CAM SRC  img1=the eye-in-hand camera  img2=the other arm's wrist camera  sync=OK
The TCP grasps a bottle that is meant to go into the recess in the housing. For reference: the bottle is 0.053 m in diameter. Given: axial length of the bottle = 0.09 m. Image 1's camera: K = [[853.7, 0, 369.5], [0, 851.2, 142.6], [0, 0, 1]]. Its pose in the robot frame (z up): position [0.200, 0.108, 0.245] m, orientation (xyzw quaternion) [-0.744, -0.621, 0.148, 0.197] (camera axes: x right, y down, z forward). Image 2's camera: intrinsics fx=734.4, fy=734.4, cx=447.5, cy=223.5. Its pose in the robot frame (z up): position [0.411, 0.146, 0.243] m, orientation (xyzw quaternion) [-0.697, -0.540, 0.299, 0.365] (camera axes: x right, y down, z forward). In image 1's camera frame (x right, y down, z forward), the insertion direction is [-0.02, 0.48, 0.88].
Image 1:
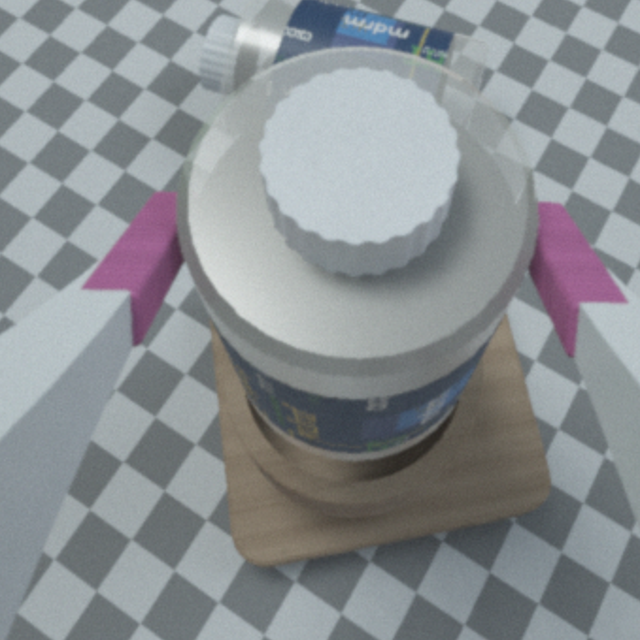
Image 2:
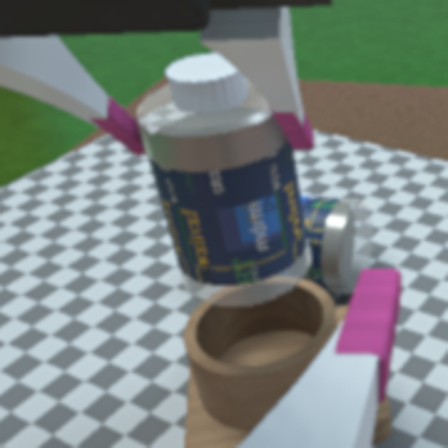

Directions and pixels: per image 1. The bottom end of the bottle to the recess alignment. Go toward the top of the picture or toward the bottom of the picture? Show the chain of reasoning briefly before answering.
Lower end at [354, 338], recess at [353, 364]
Gap along the axis ≈ 30.4 mm
Pushed straight in, it lands at [353, 370]
Its miss has a component of 6.2 px toward the bottom of the picture
Scale that way ≈ 3.89 px/mm
Offset = 6.2 / 3.89 = 1.6 mm
=> Up

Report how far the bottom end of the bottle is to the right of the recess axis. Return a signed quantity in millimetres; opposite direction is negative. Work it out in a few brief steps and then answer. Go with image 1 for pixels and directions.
Lower end at [354, 338], recess at [353, 364]
Gap along the axis ≈ 30.4 mm
Pushed straight in, it lands at [353, 370]
Its miss has a component of 0.1 px to the right
Scale that way ≈ 3.89 px/mm
Offset = 0.1 / 3.89 = 0.0 mm
=> 0.0

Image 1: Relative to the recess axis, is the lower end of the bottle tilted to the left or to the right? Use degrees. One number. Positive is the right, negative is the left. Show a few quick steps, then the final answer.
Lower end at [354, 338]
50 mm back along its center line: [356, 259]
If it were straight, that would be at [356, 259]
The difference has a component of 0.0 px to the left
At about 5.75 px/mm, that's 0.0 / 5.75 = 0.0 mm
Its top leans asin(0.0 / 50) = 0° that way
=> 0
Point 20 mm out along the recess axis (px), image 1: [354, 343]
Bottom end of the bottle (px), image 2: [248, 269]
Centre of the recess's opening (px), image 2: [260, 321]
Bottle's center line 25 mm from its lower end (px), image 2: [237, 220]
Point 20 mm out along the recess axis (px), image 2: [253, 286]
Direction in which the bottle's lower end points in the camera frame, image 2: [0.02, 0.83, 0.56]
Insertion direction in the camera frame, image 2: [0.02, 0.83, 0.55]
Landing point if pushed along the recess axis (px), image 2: [260, 323]

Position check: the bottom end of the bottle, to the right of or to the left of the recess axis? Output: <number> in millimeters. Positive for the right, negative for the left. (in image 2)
-0.4
